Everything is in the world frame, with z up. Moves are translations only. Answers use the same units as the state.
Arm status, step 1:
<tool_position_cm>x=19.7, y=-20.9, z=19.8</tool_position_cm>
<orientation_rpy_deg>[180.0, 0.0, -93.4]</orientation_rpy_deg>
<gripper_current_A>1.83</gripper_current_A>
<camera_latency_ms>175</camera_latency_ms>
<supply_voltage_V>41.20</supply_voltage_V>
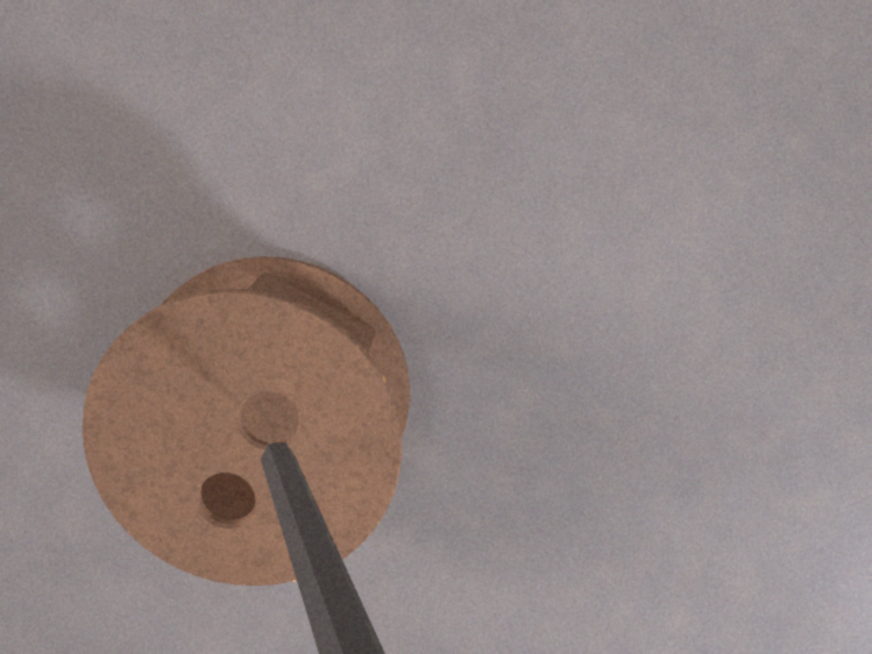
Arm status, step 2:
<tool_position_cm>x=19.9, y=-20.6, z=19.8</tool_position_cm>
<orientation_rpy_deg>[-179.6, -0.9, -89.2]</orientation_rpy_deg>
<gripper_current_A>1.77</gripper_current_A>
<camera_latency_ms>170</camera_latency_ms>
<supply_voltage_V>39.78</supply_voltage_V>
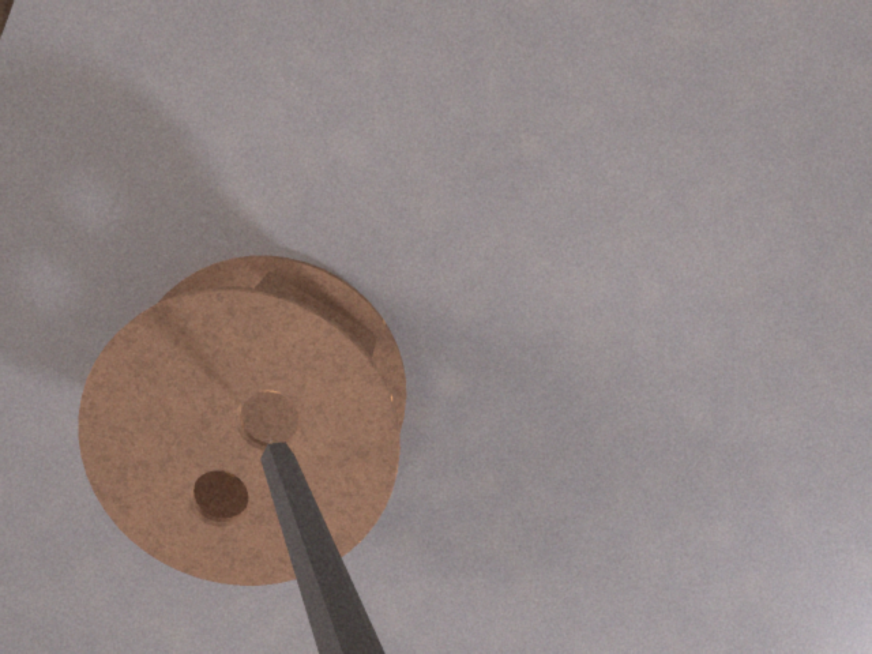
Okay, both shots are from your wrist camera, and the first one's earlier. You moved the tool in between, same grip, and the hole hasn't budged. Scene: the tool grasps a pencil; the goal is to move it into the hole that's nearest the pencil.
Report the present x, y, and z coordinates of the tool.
x=19.9, y=-20.6, z=19.8
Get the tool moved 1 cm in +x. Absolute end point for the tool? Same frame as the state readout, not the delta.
x=20.9, y=-20.6, z=19.8
